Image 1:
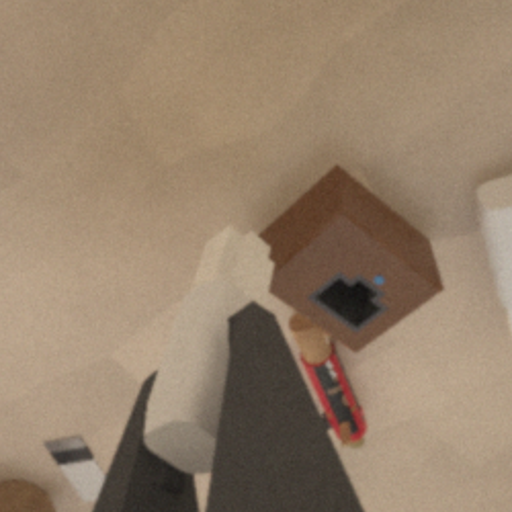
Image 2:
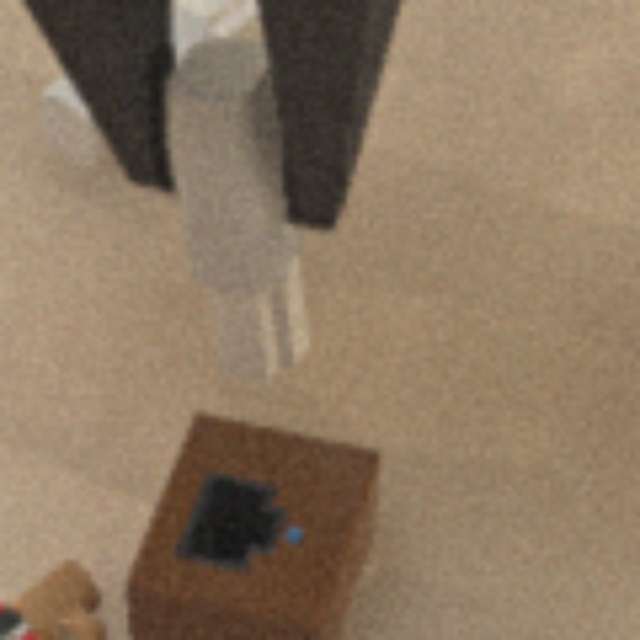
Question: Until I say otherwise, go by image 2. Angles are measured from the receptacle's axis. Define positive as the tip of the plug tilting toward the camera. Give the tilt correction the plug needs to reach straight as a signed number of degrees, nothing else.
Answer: -5

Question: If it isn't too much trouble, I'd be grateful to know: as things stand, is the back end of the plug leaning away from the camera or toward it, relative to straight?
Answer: Away

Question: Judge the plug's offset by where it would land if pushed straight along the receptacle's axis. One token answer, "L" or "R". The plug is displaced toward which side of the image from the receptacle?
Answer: R

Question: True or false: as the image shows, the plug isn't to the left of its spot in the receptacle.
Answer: True

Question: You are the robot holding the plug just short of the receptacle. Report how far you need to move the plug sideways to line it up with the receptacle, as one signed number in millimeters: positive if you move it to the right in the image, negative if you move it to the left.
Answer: -4 mm

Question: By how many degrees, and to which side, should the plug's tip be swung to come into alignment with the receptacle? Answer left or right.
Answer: 7 degrees, left

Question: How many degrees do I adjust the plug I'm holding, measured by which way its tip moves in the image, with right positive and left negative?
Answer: -7°

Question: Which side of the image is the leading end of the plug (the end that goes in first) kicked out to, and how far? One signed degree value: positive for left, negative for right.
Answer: -7°

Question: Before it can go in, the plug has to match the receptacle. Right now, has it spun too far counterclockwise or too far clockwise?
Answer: clockwise

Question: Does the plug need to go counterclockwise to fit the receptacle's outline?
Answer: Yes

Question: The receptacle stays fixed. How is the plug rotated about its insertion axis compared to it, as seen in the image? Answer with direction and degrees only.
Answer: clockwise 4 degrees

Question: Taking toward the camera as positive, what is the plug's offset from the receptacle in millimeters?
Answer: -26 mm
